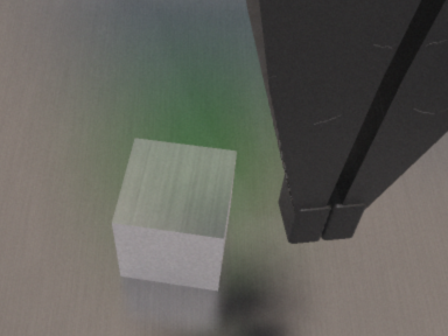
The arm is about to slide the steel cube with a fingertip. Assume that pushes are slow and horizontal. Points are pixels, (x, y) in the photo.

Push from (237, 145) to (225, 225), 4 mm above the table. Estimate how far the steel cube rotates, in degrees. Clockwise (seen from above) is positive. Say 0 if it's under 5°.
27
